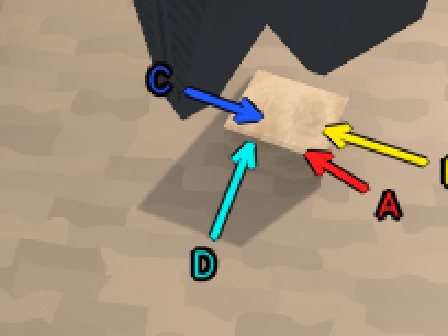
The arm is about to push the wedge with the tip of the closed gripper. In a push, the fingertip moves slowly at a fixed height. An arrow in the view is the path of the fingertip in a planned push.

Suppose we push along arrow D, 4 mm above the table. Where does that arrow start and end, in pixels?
From (214, 236) to (249, 145)

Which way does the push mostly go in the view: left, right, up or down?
up

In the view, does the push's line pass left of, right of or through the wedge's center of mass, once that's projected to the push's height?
Left of it

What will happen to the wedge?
It slides, and turns clockwise by about 35° (seen from above).
